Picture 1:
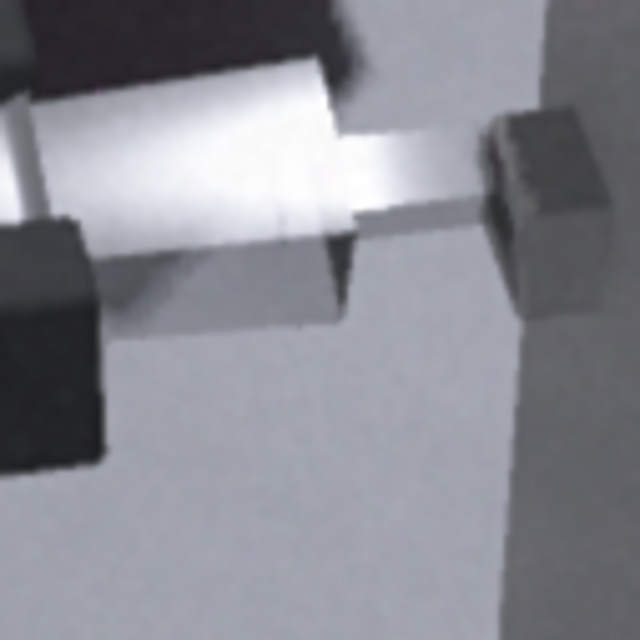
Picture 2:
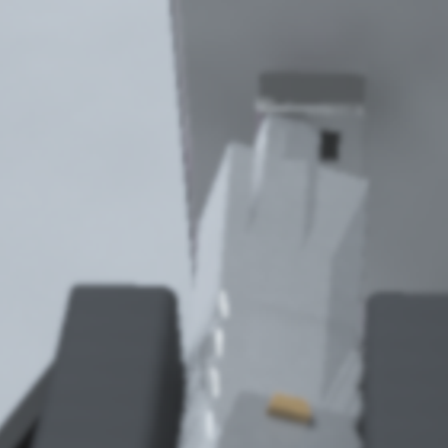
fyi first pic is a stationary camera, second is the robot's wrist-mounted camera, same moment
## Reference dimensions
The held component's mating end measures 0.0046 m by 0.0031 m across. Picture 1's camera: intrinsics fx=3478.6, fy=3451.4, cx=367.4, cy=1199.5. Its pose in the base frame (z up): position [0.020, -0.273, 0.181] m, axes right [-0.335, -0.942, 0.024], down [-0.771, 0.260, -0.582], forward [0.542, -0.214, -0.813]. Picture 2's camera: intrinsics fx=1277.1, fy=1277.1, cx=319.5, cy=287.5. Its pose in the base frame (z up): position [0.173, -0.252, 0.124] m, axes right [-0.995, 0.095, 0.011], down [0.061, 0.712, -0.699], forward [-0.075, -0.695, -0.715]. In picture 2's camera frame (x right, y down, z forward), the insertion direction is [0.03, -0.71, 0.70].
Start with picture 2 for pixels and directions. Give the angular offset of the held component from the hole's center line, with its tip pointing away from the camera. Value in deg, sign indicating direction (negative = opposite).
0.0
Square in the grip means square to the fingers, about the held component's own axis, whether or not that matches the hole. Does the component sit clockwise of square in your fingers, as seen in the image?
Yes
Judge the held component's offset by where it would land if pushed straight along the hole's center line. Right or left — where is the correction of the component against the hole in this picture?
Right
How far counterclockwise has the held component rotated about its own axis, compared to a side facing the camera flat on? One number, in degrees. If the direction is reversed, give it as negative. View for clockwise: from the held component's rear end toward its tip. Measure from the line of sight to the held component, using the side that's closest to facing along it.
-14.5
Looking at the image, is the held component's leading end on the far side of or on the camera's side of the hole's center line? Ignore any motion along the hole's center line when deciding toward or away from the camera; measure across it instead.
camera's side
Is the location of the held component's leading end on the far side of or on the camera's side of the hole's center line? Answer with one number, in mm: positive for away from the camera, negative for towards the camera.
-1.6
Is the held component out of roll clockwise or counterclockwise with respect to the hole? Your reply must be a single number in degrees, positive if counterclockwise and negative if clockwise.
-18.3
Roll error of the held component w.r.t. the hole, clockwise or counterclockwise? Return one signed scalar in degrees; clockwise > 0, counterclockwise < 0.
18.3
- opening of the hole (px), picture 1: [502, 219]
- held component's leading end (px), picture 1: [487, 173]
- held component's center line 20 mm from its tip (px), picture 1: [132, 216]
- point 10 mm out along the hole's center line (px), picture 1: [326, 240]
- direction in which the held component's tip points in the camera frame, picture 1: [0.98, -0.16, 0.14]
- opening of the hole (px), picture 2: [311, 145]
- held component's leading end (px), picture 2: [288, 132]
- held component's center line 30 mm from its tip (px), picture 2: [266, 412]
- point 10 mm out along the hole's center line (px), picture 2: [307, 225]
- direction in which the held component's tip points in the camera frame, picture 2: [0.03, -0.71, 0.70]
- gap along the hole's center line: 0.5 mm
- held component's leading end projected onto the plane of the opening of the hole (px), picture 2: [288, 128]
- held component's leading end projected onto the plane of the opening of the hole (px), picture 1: [495, 172]
